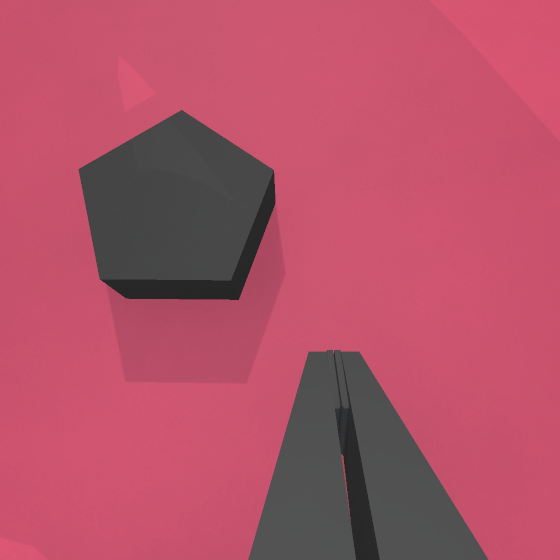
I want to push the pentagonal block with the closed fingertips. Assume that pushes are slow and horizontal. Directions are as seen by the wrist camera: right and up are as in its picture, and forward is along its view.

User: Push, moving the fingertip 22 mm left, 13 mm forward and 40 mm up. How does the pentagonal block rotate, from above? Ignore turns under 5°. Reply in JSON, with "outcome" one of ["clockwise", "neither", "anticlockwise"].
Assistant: {"outcome": "anticlockwise"}
